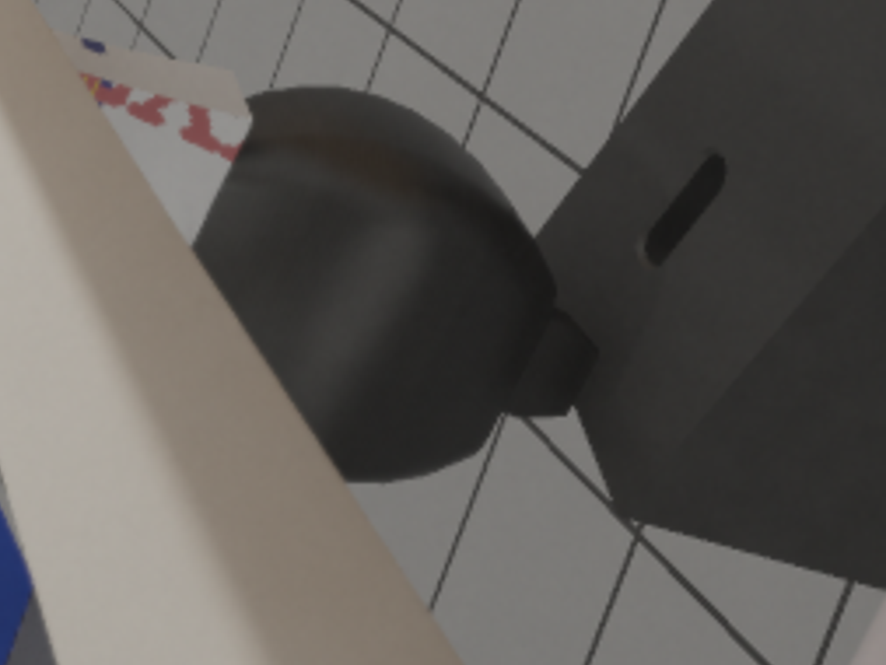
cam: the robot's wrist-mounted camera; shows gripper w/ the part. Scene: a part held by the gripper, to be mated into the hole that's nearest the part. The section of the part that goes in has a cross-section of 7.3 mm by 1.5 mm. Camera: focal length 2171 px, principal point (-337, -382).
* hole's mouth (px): (680, 209)
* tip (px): (580, 382)
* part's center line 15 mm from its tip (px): (346, 281)
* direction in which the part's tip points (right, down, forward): [0.92, 0.39, -0.04]
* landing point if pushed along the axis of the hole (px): (585, 384)
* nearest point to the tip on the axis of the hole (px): (674, 207)

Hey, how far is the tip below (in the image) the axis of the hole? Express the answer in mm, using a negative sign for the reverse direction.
11

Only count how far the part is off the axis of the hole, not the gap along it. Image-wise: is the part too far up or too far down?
Too far down

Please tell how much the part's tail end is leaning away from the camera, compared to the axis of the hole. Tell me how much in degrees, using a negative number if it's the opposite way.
9

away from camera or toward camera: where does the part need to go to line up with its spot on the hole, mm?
toward camera, 5 mm

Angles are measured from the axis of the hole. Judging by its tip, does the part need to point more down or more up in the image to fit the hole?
up

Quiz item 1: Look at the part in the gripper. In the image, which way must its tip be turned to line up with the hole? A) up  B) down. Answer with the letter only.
A

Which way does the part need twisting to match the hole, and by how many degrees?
Clockwise, 18°

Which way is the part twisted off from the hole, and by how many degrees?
Counterclockwise, 18°
